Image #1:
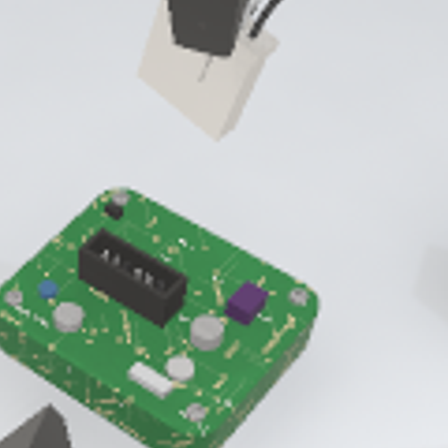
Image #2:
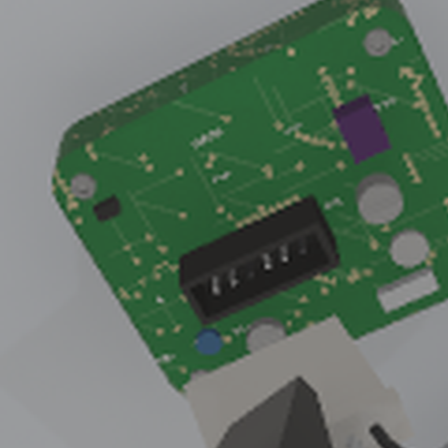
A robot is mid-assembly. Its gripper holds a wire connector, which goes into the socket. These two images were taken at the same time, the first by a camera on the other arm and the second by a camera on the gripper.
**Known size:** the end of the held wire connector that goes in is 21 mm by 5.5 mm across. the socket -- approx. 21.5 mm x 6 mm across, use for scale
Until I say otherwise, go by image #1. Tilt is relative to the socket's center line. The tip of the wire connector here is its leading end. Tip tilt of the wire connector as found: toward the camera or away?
As found, the tip is tilted 6° away from the camera.

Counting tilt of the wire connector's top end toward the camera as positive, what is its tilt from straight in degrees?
6°

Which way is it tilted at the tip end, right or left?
left

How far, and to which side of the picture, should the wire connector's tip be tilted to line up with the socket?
10° to the right

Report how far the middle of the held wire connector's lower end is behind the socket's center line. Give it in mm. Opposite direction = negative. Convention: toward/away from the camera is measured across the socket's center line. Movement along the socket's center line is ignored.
5.6

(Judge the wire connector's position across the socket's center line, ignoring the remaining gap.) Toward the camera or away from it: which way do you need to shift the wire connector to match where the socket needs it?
Toward
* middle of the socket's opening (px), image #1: (133, 262)
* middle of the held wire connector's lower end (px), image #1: (184, 102)
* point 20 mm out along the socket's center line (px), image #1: (139, 197)
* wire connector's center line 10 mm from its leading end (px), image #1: (199, 64)
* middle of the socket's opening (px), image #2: (259, 275)
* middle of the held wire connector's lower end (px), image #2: (266, 366)
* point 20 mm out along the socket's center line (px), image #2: (266, 342)
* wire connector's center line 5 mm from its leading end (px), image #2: (275, 384)
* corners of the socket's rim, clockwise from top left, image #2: (189, 288), (314, 231), (330, 262), (206, 318)
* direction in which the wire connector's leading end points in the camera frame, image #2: [-0.18, -0.42, 0.89]
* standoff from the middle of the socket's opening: 40.4 mm
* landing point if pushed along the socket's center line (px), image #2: (252, 225)
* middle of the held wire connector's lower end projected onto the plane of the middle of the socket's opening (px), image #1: (165, 246)

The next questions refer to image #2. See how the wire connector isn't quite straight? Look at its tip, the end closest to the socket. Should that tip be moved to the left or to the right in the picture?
Right
